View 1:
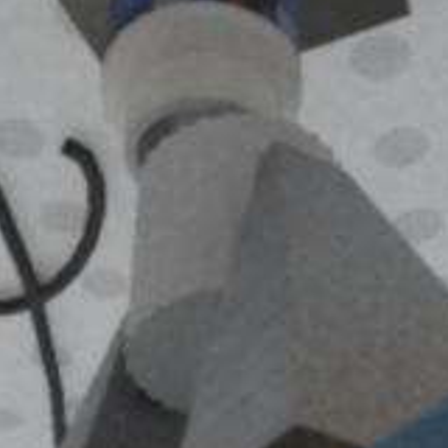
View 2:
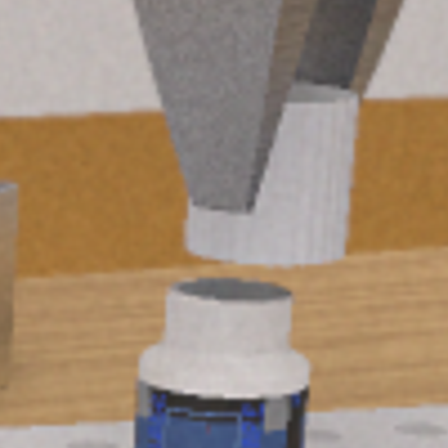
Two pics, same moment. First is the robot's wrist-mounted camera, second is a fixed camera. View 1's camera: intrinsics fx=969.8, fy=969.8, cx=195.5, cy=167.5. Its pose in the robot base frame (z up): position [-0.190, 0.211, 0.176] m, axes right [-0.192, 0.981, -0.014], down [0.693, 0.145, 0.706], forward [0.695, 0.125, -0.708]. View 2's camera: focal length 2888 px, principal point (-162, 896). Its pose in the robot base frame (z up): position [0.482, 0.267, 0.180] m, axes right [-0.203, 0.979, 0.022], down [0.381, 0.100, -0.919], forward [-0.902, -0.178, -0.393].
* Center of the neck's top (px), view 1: (200, 156)
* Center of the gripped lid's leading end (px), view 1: (241, 189)
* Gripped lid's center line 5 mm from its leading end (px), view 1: (241, 214)
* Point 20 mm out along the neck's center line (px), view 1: (198, 255)
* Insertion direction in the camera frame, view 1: [0.01, -0.71, 0.71]
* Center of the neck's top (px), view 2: (230, 289)
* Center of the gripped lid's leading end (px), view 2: (264, 250)
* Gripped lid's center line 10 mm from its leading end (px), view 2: (268, 198)
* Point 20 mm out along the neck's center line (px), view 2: (238, 185)
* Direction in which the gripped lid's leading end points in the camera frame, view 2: [-0.02, 0.92, 0.39]
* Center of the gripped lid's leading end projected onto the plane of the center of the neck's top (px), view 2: (261, 290)
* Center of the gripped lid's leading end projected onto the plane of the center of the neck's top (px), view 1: (240, 154)
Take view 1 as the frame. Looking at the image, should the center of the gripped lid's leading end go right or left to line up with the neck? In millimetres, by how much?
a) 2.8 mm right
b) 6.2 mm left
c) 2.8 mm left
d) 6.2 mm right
b
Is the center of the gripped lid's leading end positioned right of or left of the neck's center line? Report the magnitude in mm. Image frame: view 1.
6.2 mm right
